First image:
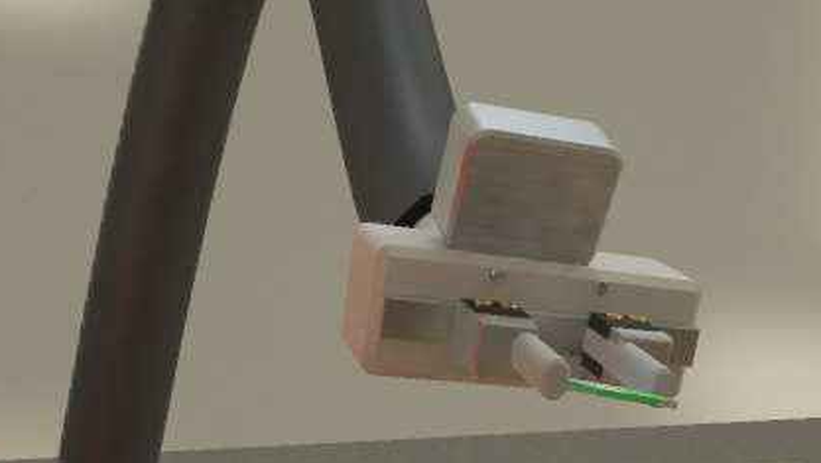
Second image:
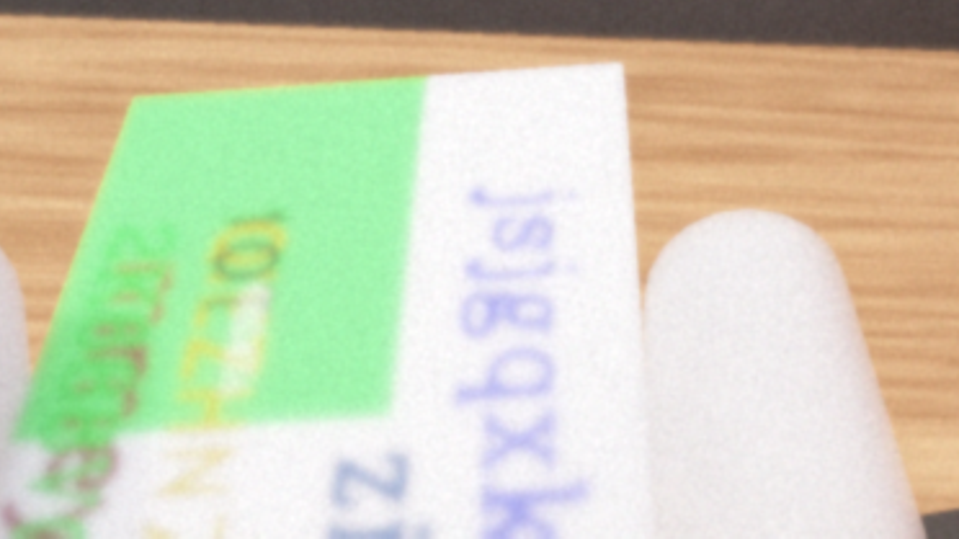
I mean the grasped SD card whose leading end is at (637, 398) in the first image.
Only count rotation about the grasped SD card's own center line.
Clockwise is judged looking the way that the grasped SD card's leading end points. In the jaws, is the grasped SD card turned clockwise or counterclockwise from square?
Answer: Counterclockwise

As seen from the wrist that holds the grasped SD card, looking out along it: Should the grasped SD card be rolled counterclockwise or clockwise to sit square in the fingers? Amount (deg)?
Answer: 5 deg clockwise
